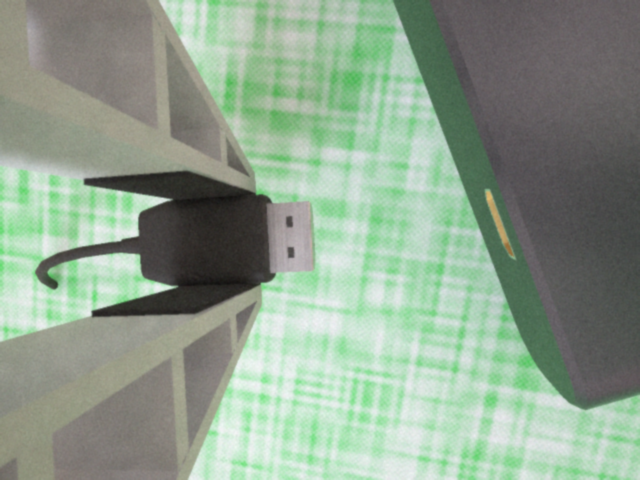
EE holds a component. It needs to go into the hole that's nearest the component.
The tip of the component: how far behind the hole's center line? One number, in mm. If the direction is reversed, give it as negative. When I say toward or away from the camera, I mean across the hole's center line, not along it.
-8
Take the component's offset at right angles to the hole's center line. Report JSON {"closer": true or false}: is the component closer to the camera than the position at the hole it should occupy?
{"closer": true}
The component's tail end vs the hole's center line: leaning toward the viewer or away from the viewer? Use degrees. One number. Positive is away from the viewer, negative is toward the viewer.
-3
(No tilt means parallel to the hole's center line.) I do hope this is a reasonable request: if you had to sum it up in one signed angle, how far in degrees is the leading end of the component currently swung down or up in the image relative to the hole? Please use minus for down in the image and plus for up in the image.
-18°
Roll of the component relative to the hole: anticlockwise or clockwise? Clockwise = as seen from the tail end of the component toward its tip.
anticlockwise
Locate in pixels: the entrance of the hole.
[498, 223]
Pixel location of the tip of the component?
[313, 235]
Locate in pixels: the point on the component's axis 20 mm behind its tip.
[219, 240]
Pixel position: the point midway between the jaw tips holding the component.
[224, 240]
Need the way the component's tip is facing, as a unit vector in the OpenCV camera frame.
[0.99, -0.05, -0.13]
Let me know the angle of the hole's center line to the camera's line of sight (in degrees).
77
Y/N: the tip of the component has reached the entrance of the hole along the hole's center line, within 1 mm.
no
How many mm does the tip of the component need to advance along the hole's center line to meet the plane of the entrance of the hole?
36 mm
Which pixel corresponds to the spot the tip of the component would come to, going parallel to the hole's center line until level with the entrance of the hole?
[486, 166]
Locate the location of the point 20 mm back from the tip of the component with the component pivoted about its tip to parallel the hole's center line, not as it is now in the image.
[227, 270]
